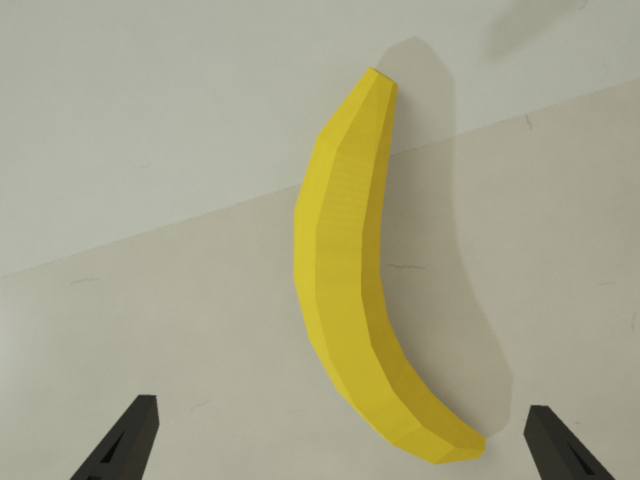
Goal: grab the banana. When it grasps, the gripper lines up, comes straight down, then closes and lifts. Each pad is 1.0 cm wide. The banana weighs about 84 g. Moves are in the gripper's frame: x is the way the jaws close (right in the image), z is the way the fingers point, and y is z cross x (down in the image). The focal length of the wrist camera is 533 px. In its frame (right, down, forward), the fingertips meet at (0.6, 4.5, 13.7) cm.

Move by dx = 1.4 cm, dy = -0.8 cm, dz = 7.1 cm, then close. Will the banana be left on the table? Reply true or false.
false
